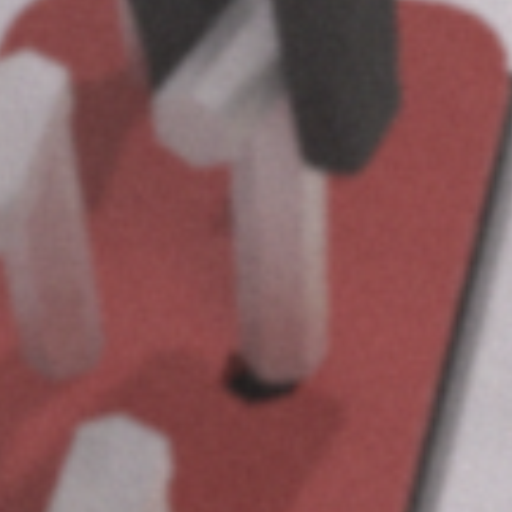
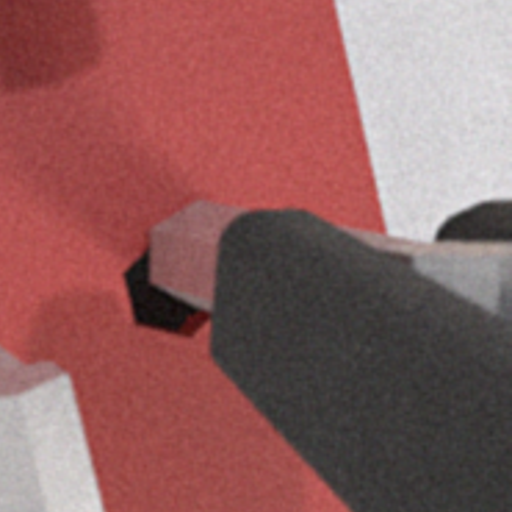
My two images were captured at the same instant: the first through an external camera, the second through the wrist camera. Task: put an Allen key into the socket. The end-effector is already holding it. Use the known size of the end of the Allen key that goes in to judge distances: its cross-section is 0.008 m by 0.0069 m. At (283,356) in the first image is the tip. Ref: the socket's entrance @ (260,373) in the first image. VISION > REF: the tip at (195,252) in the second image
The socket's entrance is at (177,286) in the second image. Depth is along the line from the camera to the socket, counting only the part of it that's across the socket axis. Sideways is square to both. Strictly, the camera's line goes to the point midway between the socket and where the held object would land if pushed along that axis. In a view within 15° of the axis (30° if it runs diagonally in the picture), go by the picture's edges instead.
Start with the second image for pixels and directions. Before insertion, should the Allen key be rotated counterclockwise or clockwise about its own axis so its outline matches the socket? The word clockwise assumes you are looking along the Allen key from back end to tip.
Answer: counterclockwise
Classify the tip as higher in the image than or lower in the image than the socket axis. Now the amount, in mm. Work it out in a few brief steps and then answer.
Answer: Tip at (195,252), socket at (177,286)
Gap along the axis ≈ 0.3 mm
Pushed straight in, it lands at (194,252)
Its miss has a component of 37.9 px up in the image
Scale that way ≈ 13.62 px/mm
Offset = 37.9 / 13.62 = 2.8 mm
=> 2.8 mm higher
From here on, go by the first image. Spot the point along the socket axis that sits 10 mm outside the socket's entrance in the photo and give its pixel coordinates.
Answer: (251,300)
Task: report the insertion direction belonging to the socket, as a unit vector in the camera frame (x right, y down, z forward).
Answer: [0.19, 0.70, 0.69]
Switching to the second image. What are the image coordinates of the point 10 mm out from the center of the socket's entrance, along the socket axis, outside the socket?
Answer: (221,306)
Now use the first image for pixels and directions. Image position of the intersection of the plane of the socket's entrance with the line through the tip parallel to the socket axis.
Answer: (284,359)
